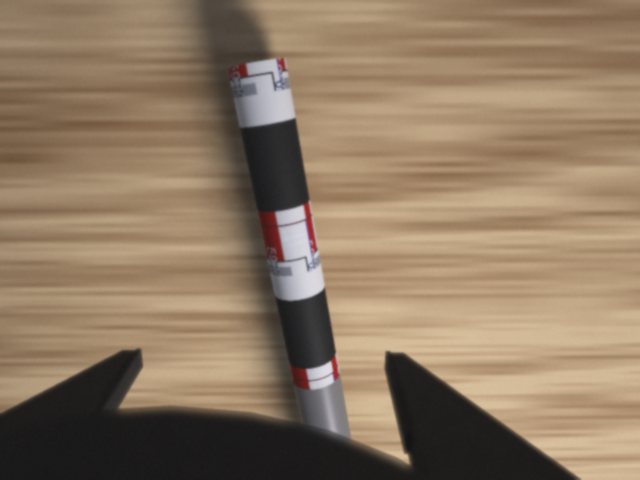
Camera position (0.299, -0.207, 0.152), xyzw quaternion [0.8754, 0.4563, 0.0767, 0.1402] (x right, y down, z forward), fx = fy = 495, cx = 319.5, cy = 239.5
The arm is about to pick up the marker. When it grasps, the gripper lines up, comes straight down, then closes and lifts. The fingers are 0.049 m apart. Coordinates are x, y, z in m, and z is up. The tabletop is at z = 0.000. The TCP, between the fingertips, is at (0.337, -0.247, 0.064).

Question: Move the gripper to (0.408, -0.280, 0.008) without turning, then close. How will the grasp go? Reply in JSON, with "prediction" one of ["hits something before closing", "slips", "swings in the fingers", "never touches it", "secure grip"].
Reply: {"prediction": "secure grip"}
